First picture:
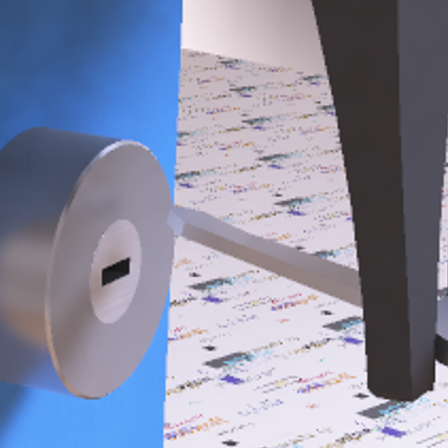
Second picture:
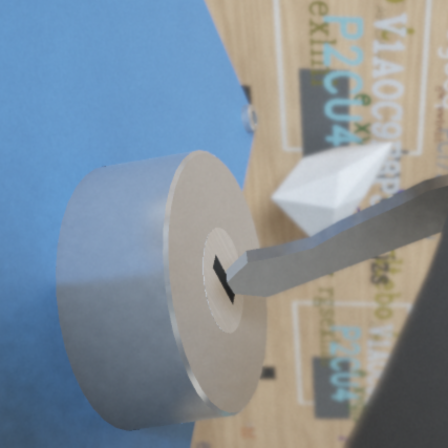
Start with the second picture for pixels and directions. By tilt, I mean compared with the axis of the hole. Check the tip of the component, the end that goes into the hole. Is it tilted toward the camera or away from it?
Toward the camera

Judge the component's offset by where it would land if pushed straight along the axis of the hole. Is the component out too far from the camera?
No

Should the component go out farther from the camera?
Yes

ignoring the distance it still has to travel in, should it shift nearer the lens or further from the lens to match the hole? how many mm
further from the lens, 8.8 mm

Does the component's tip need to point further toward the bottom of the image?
No
